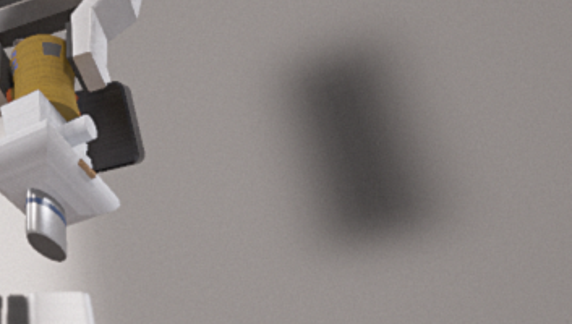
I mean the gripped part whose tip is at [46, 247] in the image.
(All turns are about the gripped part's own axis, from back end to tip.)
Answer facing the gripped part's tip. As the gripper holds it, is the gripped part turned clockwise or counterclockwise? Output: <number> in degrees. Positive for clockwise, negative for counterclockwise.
-10.0
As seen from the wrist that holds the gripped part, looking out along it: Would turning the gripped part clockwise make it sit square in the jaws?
No
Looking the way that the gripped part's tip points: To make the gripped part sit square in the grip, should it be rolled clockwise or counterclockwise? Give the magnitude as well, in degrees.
10.0 degrees counterclockwise
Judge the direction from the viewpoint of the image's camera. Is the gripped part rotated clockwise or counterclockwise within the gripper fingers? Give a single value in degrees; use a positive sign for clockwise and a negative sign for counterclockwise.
-10.0
